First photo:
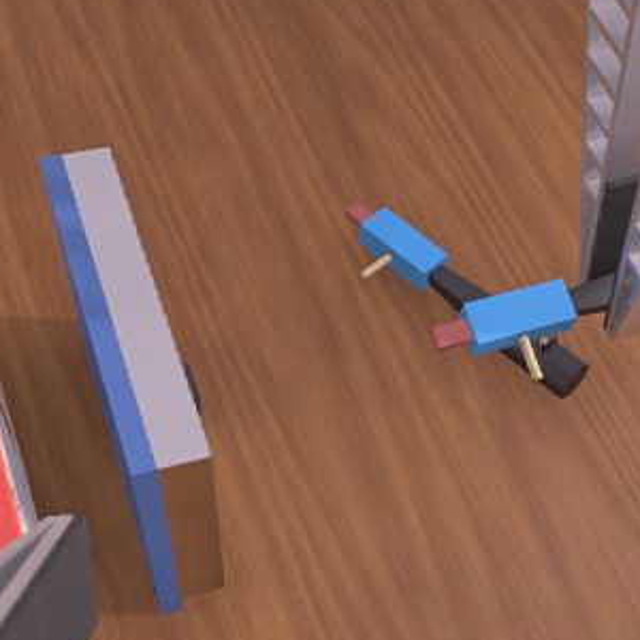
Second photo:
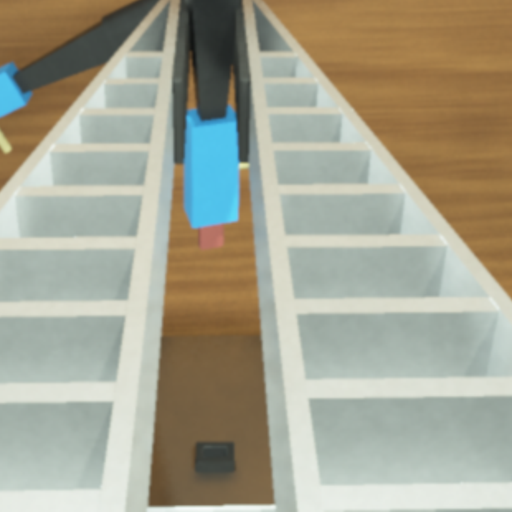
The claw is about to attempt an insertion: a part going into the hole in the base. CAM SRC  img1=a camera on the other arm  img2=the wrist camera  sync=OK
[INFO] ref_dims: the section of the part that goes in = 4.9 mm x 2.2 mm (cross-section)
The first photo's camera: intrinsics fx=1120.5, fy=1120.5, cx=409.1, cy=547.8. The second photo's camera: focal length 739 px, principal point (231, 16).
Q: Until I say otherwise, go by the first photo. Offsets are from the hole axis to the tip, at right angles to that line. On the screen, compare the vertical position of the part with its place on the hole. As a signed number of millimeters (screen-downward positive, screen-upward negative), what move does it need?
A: -1.0 mm

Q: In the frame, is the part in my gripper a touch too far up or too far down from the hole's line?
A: down

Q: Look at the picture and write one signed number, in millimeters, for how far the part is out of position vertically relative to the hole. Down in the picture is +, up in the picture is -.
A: +1.0 mm

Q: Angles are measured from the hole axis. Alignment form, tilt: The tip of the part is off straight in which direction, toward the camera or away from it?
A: The tip is off straight by 3° away from the camera.

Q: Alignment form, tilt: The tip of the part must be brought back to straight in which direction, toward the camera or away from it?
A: The tip must be brought back 3° toward the camera.

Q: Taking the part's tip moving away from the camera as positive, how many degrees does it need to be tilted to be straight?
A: -3°

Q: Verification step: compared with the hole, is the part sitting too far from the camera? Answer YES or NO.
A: YES

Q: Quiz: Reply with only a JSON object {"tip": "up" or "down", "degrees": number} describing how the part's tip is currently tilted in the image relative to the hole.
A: {"tip": "down", "degrees": 2}
